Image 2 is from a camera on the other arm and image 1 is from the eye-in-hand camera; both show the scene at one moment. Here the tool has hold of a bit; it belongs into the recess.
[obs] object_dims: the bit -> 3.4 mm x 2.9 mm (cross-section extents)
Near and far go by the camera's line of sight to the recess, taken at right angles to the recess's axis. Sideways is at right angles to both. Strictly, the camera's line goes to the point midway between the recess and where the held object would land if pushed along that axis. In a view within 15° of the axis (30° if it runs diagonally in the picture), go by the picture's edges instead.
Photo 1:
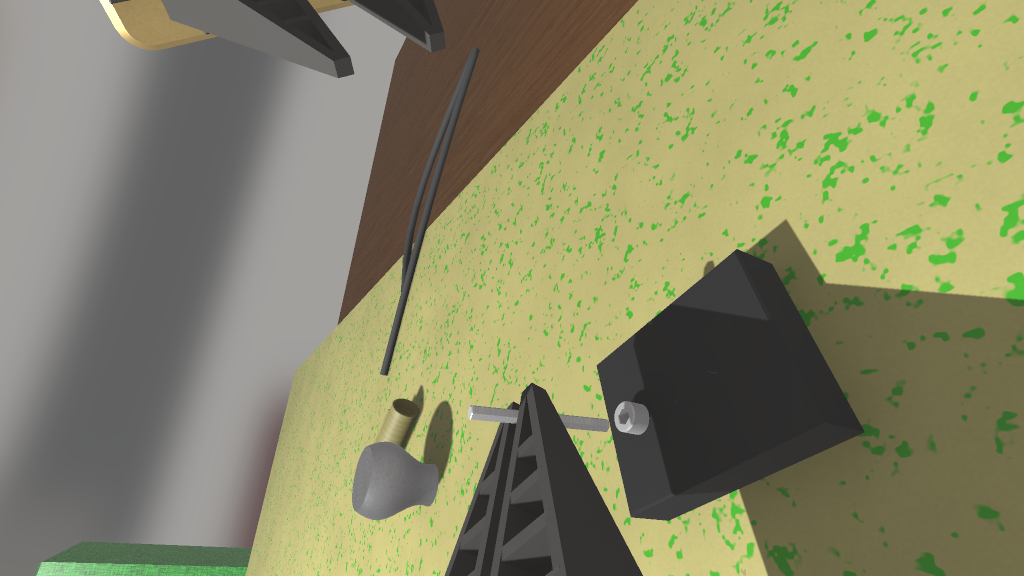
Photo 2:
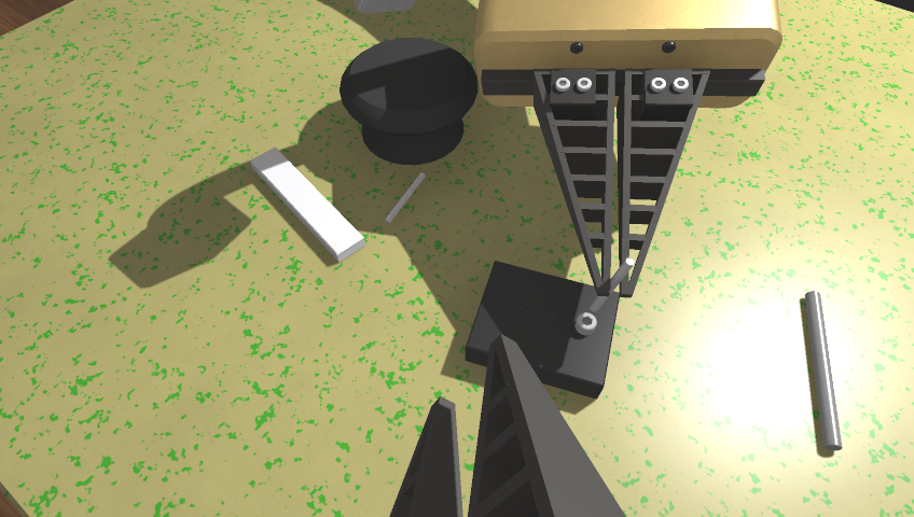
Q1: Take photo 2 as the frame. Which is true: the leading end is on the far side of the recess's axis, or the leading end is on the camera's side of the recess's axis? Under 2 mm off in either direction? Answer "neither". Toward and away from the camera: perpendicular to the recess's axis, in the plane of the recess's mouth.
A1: far side
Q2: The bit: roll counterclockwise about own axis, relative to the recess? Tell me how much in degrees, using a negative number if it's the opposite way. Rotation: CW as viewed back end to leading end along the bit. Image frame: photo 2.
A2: -5
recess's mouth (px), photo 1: (623, 416)
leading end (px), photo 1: (606, 425)
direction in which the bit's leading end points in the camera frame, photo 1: [0.93, 0.17, 0.33]
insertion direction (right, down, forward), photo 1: [0.86, 0.26, 0.43]
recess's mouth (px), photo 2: (587, 320)
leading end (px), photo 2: (593, 308)
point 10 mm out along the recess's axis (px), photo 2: (592, 308)
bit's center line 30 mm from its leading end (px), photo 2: (624, 269)
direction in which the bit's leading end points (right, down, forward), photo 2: [-0.14, 0.53, 0.84]
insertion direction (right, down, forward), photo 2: [0.00, 0.57, 0.82]
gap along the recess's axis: 5 mm
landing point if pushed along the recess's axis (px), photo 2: (591, 315)
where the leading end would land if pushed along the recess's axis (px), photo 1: (623, 428)
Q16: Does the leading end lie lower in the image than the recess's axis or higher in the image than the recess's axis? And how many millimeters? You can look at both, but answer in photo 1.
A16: lower, 3 mm
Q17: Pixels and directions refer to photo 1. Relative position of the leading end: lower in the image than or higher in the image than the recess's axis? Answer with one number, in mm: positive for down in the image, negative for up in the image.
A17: 3
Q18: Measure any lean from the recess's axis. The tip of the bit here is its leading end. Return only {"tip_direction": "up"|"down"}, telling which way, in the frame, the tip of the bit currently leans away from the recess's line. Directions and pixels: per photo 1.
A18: {"tip_direction": "up"}
